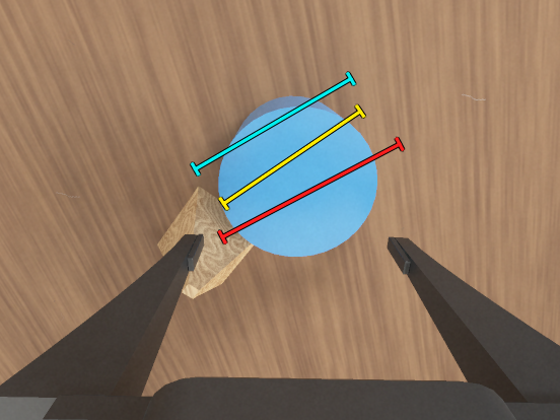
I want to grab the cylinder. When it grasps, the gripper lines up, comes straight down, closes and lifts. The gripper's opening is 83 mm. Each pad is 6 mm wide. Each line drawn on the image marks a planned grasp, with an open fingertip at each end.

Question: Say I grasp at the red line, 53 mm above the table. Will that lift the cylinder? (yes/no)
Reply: no
